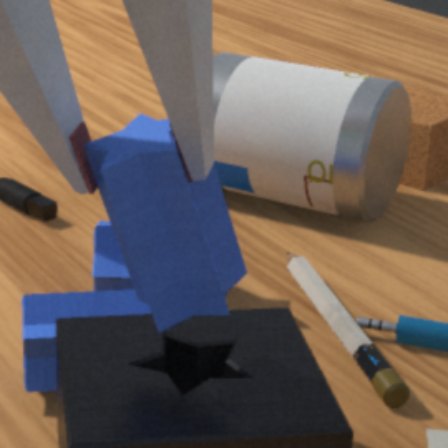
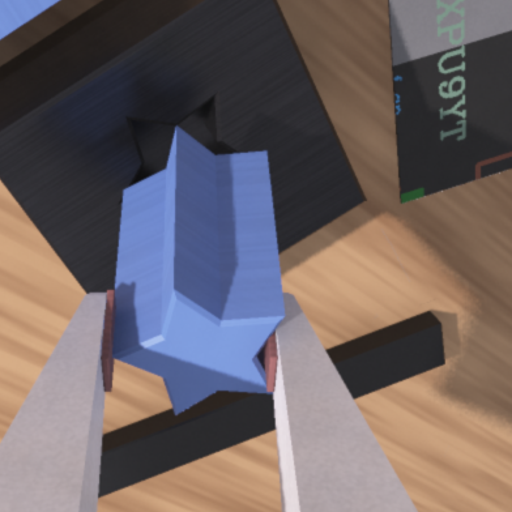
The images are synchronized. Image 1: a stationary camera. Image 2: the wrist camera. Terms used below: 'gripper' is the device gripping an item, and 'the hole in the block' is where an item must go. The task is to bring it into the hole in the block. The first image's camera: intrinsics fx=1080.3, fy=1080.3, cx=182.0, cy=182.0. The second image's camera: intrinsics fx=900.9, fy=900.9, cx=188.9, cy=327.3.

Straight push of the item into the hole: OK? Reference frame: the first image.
Not yet. Tilt the item's rear end 18° right and 6° to the far side, pivoting on its tip. Twist it 27° counterclockwise, as seen from its rear end. Move the item 0.23 cm to the near side. Then slide it straight in.
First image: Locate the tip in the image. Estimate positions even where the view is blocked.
[193, 299]
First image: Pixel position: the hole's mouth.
[193, 360]
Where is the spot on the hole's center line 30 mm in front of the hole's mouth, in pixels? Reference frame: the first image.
[196, 256]
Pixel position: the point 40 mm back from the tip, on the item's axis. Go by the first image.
[148, 164]
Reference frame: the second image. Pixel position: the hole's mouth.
[184, 164]
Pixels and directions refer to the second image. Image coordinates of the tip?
[201, 187]
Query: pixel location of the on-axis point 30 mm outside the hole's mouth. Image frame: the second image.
[225, 225]
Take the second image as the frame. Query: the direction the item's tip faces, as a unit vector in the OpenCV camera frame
[0.00, -0.70, 0.72]
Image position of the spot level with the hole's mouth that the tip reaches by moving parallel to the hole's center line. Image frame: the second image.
[179, 155]
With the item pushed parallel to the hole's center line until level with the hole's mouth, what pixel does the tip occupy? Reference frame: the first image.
[191, 356]
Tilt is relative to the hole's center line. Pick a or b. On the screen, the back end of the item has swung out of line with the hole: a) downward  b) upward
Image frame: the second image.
a
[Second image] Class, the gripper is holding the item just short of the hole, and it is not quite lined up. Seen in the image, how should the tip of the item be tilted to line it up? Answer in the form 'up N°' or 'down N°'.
down 10°
